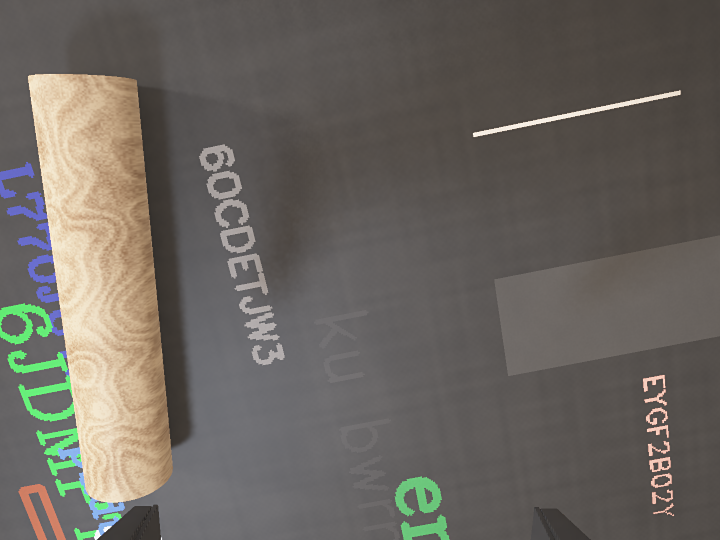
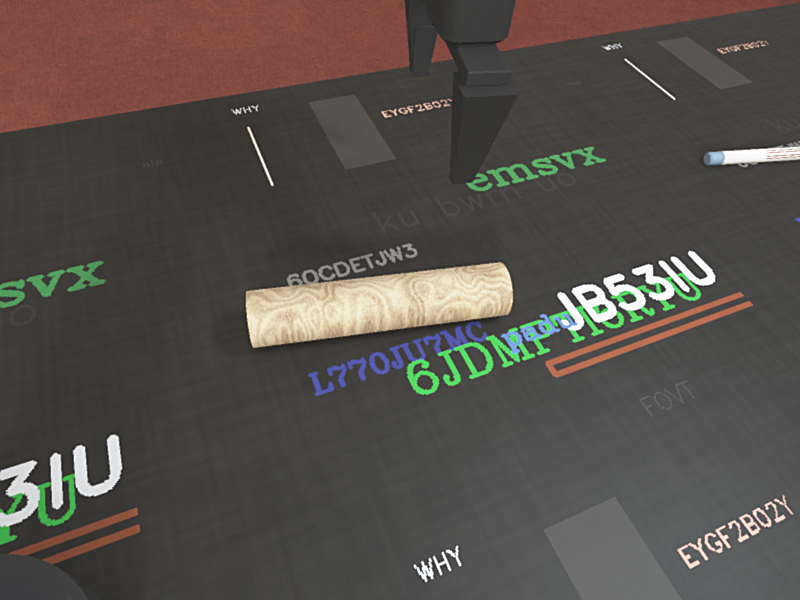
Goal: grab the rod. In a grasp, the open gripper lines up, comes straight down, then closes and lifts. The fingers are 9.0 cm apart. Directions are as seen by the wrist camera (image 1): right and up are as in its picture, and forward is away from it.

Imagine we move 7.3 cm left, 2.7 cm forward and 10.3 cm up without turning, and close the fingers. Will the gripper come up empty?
No

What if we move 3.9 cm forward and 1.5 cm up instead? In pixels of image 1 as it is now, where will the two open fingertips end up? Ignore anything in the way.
(205, 416) and (493, 419)

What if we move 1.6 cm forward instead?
(182, 494) and (513, 496)

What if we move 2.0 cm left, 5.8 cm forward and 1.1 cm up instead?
(164, 414) and (422, 417)

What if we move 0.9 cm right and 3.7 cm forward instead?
(233, 467) and (524, 469)
